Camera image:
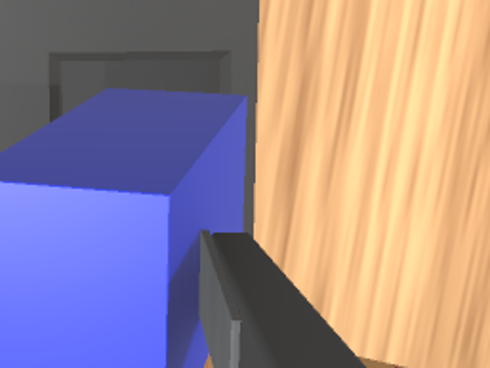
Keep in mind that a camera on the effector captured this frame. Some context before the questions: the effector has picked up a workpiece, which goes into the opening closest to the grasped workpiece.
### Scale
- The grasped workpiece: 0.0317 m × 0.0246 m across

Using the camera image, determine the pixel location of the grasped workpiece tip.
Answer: (174,179)

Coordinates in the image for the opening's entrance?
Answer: (140,158)

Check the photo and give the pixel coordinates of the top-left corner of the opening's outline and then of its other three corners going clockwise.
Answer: (58,62), (221,61), (218,250), (62,251)

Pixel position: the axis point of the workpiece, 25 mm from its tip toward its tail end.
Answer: (142,220)

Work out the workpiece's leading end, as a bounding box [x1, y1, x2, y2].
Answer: [106, 87, 247, 272]

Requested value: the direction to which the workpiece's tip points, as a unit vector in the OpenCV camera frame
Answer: [0.28, -0.17, 0.94]

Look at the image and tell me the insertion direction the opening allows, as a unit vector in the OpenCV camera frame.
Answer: [0.00, -0.20, 0.98]

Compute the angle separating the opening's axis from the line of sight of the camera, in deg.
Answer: 15

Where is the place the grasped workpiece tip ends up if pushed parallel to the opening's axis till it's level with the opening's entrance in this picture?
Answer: (165,151)

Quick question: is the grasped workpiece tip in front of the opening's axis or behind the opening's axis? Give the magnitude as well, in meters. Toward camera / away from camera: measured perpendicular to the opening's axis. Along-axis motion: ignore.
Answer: 0.0001 m in front

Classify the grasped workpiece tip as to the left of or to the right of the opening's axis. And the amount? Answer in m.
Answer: 0.0052 m right

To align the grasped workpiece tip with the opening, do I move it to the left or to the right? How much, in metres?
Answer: 0.0052 m left

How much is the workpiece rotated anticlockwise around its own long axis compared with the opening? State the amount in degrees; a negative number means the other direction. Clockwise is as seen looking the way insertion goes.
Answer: -1

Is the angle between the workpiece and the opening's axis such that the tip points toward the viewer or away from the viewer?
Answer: Away

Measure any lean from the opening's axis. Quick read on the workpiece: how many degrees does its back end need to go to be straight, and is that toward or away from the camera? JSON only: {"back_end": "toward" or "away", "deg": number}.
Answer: {"back_end": "away", "deg": 6}

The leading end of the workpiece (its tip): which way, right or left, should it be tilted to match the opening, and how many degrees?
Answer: Left, 16°

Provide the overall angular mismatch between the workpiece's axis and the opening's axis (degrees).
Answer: 16
